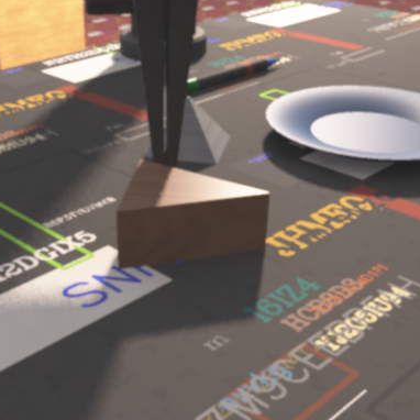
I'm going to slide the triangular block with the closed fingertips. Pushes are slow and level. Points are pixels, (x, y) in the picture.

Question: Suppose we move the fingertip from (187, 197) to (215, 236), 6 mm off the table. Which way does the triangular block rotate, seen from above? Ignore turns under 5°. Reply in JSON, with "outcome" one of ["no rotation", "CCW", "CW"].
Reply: {"outcome": "CW"}
